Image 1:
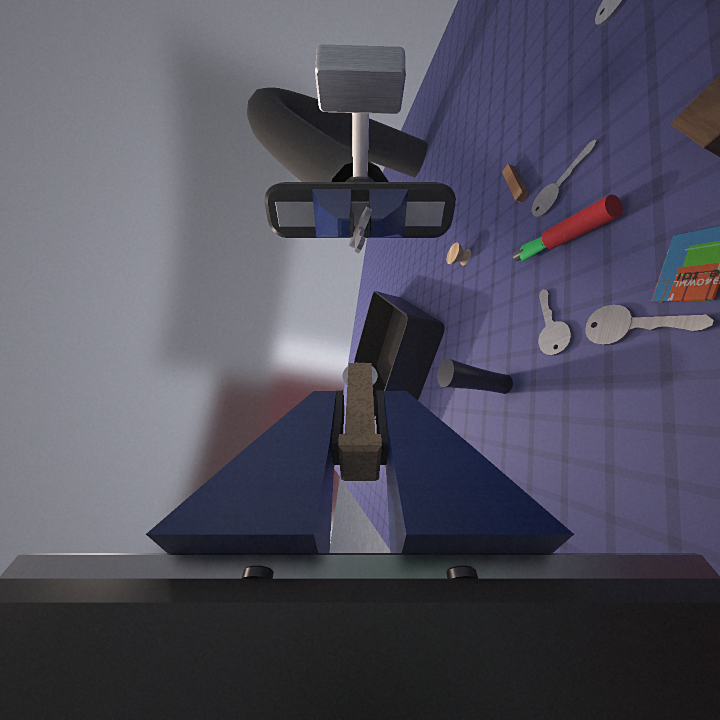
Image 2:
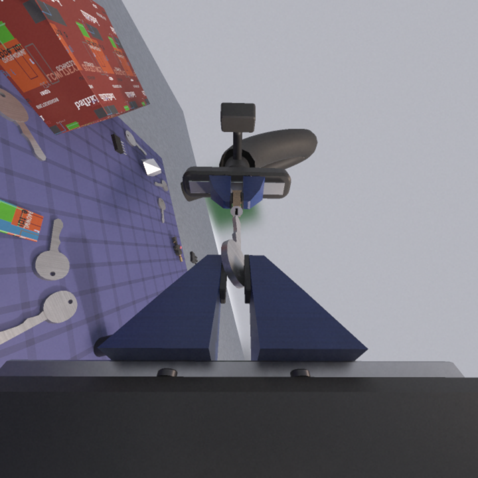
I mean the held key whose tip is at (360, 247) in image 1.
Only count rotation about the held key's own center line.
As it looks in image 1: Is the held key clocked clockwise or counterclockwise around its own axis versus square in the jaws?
clockwise
